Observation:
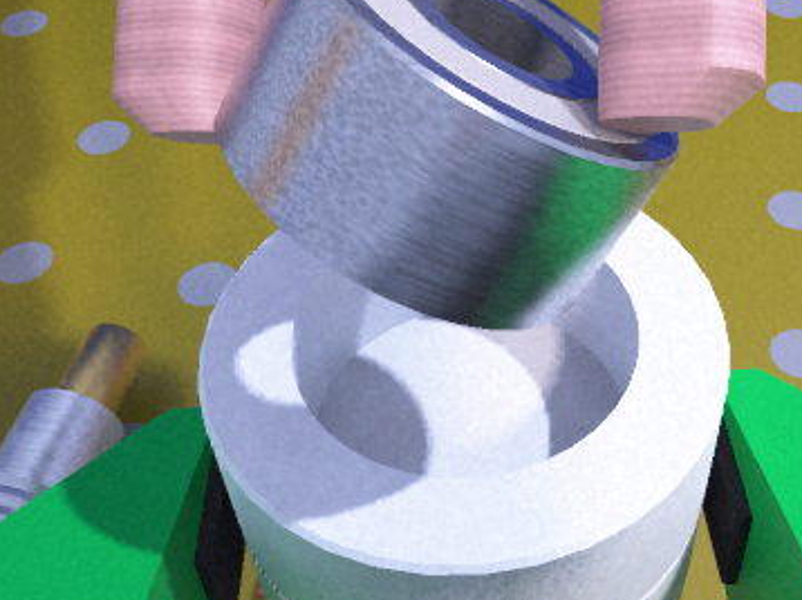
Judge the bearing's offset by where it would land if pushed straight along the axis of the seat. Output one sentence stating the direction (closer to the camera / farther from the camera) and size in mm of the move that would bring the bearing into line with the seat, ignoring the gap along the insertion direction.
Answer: Move it 1.6 mm farther from the camera.
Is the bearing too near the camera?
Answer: Yes
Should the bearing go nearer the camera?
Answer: No
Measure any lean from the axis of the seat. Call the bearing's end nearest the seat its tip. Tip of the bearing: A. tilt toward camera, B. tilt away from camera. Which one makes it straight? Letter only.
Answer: B
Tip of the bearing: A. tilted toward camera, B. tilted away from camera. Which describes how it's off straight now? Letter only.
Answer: A
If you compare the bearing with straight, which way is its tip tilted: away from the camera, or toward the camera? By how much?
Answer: Toward the camera, 11 degrees
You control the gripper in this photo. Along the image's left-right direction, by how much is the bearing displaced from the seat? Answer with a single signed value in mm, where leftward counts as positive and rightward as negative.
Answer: +2.8 mm
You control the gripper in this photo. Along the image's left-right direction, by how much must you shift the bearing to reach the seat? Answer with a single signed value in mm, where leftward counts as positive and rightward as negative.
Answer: -2.8 mm
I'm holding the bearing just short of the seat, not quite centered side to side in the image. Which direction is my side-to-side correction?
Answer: Rightward.
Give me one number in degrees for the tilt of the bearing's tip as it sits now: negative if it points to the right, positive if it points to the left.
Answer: +31°
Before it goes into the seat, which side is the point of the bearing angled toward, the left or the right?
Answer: It's angled toward the left.
